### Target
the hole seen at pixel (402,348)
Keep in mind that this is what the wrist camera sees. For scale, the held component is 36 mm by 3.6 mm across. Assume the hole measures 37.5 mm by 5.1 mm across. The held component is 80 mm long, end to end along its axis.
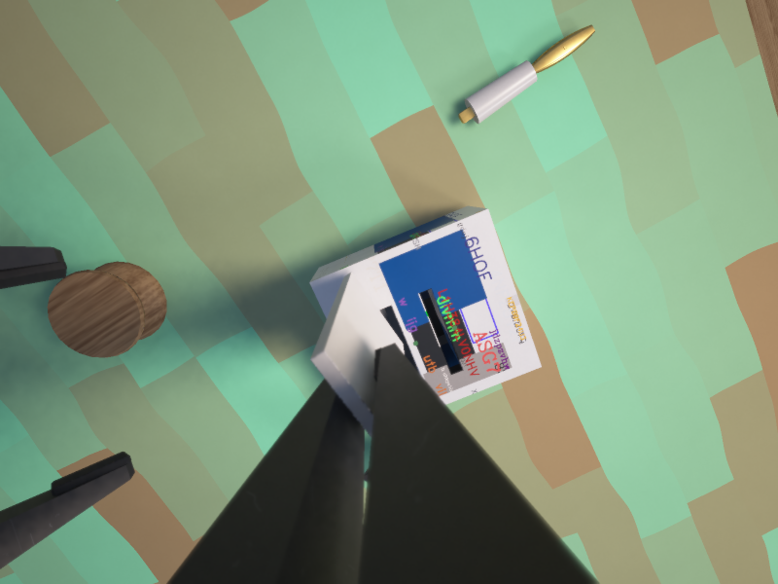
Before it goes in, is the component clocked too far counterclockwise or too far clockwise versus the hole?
counterclockwise
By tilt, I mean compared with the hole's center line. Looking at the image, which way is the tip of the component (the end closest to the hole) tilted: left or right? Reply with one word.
right
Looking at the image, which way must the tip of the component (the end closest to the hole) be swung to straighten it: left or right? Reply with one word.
left
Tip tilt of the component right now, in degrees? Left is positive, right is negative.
-2.0°
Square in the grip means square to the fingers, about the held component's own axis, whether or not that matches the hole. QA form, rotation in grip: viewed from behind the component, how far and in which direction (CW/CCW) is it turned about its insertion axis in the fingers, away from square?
11.9° CCW
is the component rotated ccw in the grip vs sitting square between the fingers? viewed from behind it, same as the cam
yes
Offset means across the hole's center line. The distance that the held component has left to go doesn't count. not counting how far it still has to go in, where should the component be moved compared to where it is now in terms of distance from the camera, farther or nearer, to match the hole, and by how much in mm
farther, 18 mm
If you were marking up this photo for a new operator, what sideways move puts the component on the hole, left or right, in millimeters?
Right, 9 mm
